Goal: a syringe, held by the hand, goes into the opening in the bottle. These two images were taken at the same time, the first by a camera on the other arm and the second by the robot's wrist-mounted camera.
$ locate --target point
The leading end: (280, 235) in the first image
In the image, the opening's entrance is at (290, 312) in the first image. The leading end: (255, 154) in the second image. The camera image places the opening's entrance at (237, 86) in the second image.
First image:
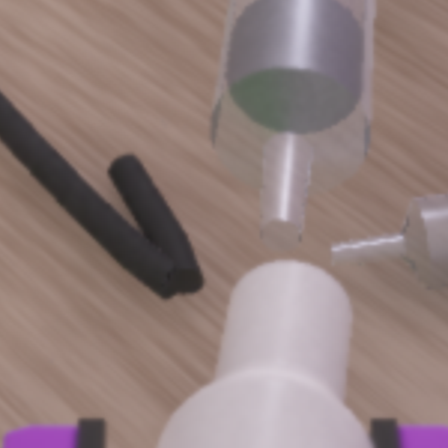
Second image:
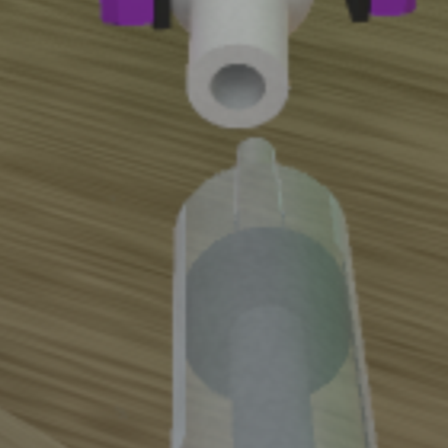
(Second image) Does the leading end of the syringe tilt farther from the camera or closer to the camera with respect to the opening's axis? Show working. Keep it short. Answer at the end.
If it were straight, the syringe would be seen about 36° from end-on
It's seen about 30° from end-on
Its rear end leans 36 - 30 = 6° closer to the camera, so its leading end points farther from the camera
Answer: Farther

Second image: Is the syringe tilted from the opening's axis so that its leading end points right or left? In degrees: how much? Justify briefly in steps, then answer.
Leading end at (255, 154)
30 mm back along its center line: (266, 329)
If it were straight, that would be at (253, 360)
The difference has a component of 12.8 px right
At about 11.66 px/mm, that's 12.8 / 11.66 = 1.1 mm
Its rear end leans asin(1.1 / 30) = 2° that way, so its leading end points left
Answer: Left, 2 degrees
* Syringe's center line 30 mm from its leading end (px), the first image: (297, 51)
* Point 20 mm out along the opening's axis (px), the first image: (308, 189)
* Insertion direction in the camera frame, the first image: [-0.13, 0.40, -0.91]
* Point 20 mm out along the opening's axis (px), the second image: (234, 204)
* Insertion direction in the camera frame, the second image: [0.01, -0.51, 0.86]
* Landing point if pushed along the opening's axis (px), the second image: (256, 87)
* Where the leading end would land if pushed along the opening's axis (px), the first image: (268, 311)
